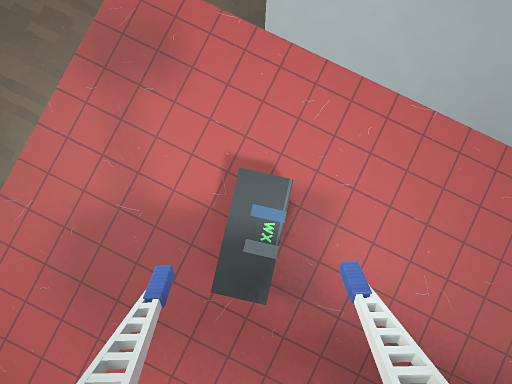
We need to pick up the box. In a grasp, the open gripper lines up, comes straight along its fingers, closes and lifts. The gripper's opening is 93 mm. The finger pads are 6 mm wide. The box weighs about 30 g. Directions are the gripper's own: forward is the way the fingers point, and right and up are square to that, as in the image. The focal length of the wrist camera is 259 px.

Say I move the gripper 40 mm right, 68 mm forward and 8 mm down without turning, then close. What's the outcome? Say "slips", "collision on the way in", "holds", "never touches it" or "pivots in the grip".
collision on the way in

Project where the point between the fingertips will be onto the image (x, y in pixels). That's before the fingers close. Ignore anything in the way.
(305, 207)
